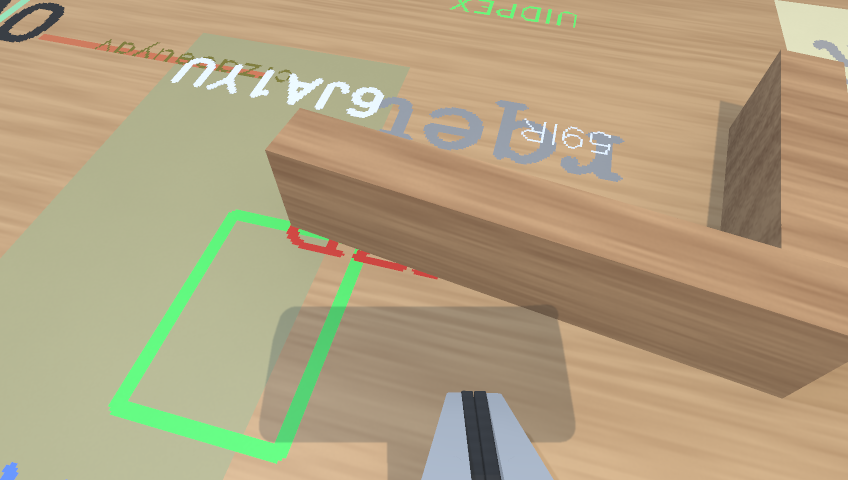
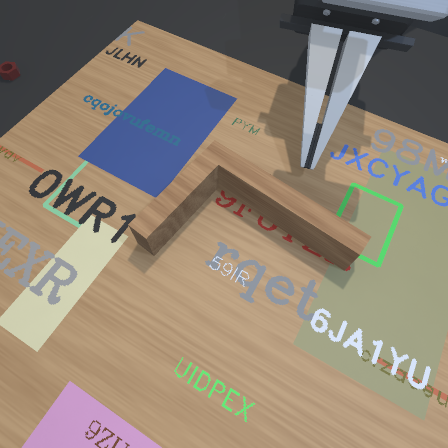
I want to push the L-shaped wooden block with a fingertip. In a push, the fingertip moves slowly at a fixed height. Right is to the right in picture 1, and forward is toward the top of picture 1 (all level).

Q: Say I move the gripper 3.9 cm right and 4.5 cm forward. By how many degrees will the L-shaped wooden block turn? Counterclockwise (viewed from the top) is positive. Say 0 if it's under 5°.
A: 0

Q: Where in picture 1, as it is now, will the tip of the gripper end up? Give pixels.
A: (614, 227)

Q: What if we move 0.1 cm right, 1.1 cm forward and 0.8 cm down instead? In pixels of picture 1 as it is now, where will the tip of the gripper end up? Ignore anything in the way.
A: (473, 366)

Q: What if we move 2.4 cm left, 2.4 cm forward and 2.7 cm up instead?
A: (346, 230)

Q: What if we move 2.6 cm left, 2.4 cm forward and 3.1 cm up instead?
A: (338, 217)
